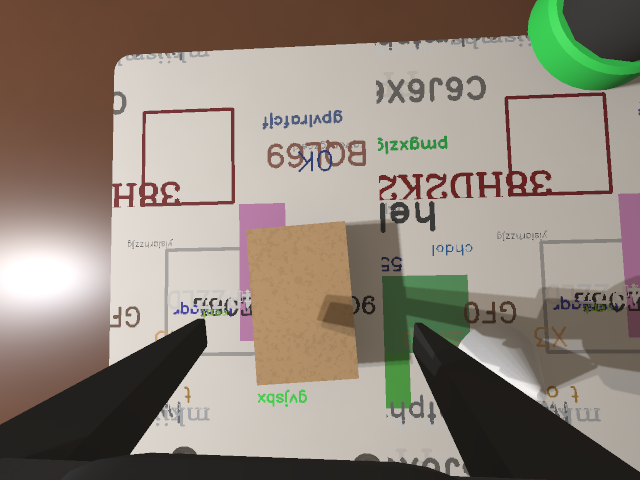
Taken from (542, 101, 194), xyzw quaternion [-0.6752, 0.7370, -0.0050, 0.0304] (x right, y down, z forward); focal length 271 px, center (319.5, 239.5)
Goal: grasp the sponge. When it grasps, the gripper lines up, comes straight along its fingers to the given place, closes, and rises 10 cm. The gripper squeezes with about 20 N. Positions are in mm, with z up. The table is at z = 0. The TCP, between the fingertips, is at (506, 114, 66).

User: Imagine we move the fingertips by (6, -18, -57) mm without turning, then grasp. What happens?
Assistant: A finger hits the sponge on the way in.

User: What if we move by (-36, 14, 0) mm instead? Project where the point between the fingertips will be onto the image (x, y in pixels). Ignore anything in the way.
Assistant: (283, 414)

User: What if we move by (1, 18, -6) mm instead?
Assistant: (273, 330)

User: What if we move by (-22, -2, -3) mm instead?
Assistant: (316, 377)

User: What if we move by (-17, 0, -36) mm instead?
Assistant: (315, 344)

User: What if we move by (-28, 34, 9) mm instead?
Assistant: (233, 411)

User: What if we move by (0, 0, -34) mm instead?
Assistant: (312, 316)
